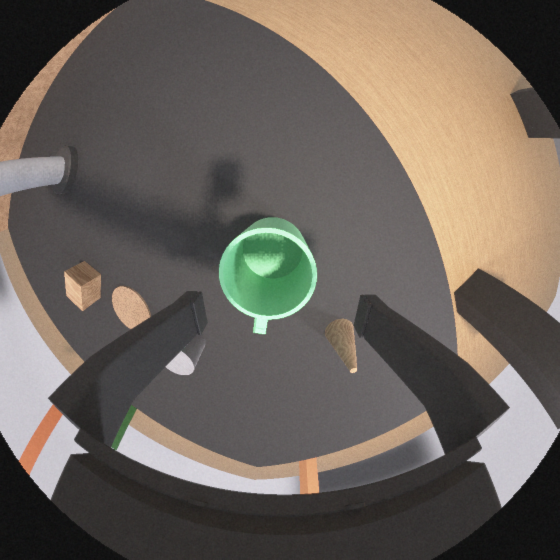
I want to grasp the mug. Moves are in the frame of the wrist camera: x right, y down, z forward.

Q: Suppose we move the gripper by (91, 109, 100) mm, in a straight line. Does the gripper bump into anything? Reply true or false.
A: false

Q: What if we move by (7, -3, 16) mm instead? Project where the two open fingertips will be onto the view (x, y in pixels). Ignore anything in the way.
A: (222, 301) and (357, 303)

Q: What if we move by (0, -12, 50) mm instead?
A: (225, 286) and (335, 289)
